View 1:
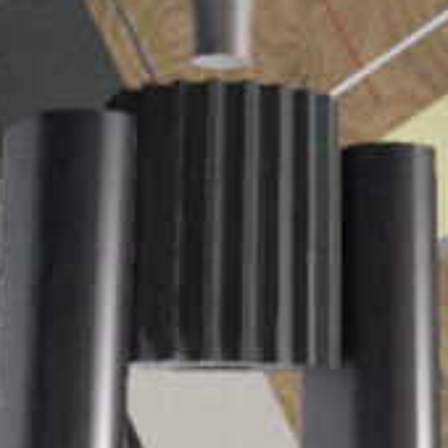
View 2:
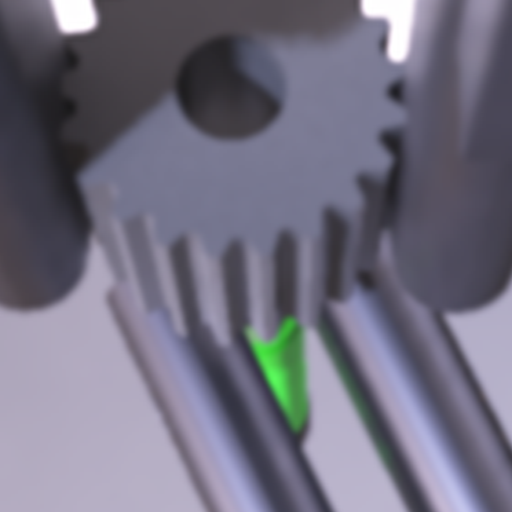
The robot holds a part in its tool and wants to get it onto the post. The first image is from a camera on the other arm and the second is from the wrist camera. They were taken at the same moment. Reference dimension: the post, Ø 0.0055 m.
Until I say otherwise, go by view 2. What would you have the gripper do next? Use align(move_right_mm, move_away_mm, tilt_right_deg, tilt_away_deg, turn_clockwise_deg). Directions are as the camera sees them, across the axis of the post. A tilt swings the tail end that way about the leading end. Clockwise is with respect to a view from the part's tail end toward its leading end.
align(0.0, 0.3, -1, 0, 0)
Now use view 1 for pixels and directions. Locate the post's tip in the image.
(221, 61)
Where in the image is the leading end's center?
(222, 104)
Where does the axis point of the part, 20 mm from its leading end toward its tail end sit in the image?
(217, 337)
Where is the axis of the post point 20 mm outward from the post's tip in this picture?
(219, 291)
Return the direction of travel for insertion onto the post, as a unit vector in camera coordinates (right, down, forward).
[0.00, -0.97, 0.26]
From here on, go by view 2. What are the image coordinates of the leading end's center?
(240, 198)
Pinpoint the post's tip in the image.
(242, 210)
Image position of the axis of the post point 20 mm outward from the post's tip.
(230, 117)
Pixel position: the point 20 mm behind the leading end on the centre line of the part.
(232, 101)
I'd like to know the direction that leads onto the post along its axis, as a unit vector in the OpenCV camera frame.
[0.01, 0.22, 0.98]
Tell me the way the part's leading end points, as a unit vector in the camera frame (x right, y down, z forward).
[0.00, 0.22, 0.98]
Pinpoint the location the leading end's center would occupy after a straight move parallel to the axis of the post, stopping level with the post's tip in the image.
(243, 214)
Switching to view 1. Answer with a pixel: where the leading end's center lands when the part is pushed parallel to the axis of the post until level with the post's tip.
(222, 60)
